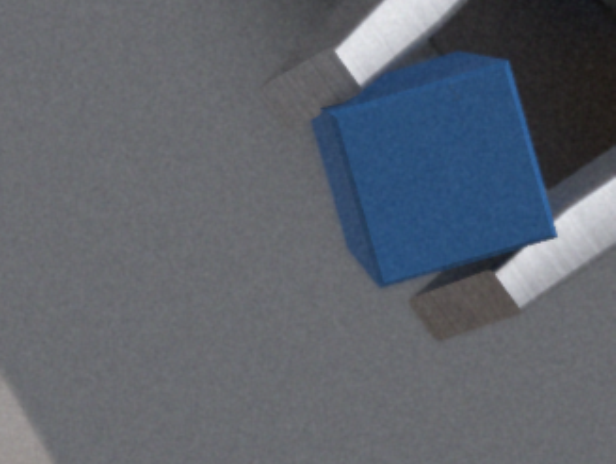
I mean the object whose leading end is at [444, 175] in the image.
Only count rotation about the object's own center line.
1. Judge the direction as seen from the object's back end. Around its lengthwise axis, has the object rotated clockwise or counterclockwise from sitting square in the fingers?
Counterclockwise
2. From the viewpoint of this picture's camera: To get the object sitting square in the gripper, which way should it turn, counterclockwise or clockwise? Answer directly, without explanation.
Counterclockwise
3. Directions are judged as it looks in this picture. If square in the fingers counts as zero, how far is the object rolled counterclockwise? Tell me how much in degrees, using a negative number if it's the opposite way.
-19.4
